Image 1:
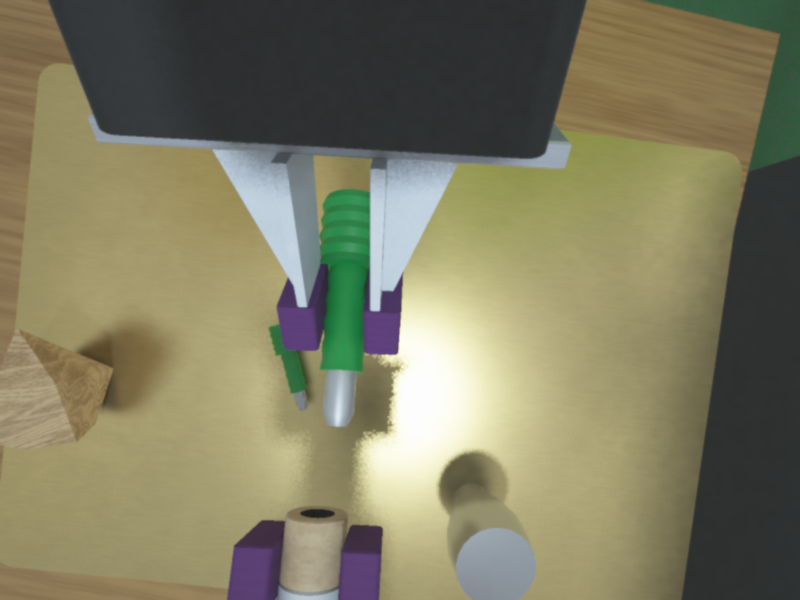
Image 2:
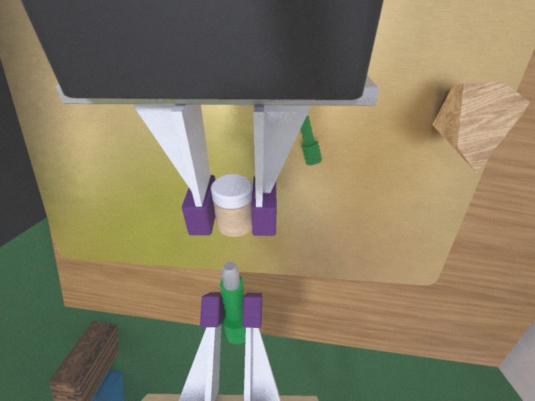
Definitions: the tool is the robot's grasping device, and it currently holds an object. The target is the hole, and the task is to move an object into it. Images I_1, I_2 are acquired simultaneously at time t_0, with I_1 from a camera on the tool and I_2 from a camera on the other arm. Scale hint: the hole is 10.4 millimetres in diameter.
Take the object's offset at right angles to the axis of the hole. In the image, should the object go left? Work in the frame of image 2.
No
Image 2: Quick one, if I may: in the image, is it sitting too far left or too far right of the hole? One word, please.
left
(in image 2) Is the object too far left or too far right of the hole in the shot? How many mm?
Left, 5.5 mm
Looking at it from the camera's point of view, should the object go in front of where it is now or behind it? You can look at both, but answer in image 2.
behind
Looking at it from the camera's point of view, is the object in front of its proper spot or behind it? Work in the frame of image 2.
front
